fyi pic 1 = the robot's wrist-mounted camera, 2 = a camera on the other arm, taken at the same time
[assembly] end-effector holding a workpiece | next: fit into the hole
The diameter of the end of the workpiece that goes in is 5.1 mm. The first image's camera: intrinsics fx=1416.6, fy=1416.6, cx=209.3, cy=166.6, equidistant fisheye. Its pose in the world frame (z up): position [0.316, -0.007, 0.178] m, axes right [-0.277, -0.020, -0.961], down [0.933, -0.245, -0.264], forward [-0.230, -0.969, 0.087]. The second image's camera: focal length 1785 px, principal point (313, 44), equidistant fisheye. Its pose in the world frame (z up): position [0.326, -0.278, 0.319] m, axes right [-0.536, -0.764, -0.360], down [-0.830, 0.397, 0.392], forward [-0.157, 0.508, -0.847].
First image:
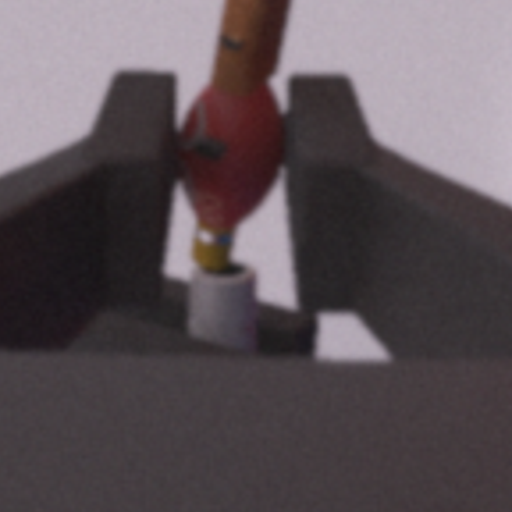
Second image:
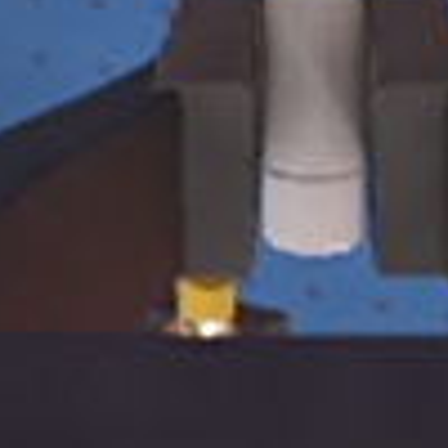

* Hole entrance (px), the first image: (224, 269)
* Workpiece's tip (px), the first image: (210, 259)
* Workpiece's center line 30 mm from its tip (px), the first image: (253, 31)
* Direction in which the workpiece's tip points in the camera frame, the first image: [-0.16, 0.88, 0.44]
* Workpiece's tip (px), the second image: (208, 276)
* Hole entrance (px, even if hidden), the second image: (312, 239)
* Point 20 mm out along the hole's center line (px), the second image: (311, 438)
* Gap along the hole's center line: 5 mm
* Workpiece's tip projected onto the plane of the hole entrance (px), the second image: (207, 226)
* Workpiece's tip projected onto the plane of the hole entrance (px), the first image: (209, 297)
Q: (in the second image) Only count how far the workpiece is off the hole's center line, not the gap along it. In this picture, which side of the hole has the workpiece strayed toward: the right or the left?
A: It has strayed toward the left.
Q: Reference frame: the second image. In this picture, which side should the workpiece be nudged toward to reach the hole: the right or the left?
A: It should be nudged toward the right.
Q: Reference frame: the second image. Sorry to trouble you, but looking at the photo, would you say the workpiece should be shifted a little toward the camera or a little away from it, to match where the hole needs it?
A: toward
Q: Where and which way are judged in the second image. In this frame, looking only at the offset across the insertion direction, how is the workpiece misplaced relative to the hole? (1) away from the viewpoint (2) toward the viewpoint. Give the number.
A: 1
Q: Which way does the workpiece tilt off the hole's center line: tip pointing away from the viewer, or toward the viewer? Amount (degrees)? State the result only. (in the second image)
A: Toward, 13 deg
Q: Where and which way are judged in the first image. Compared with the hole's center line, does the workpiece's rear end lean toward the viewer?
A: Yes
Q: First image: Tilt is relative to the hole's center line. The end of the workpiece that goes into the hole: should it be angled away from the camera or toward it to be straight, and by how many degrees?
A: Toward the camera, 11°
